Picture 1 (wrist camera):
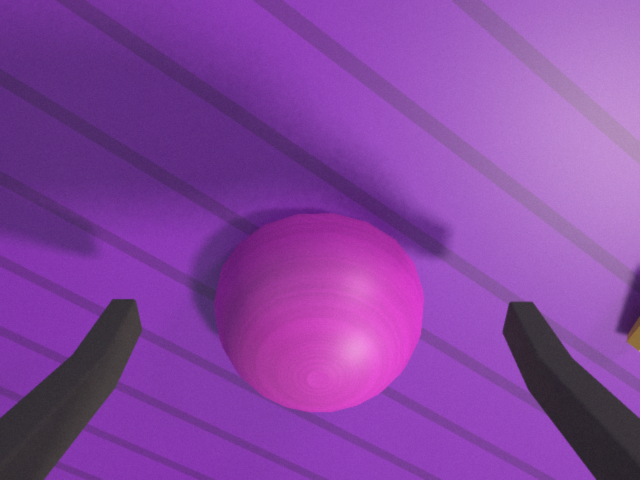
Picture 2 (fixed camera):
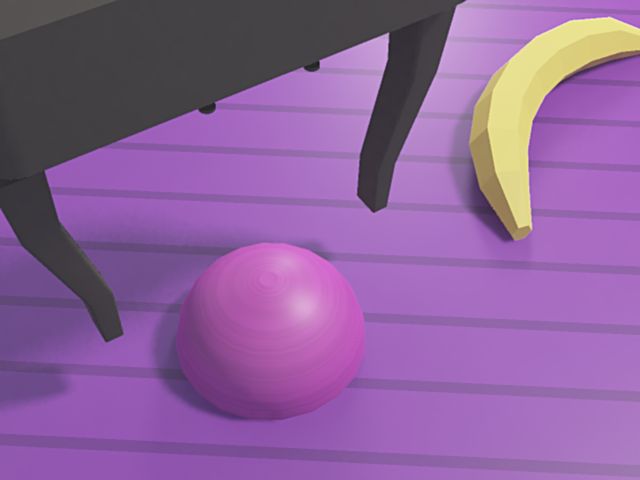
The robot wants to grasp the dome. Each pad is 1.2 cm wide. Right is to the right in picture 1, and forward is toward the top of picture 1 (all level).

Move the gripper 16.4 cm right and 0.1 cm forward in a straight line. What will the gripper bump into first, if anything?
The dome
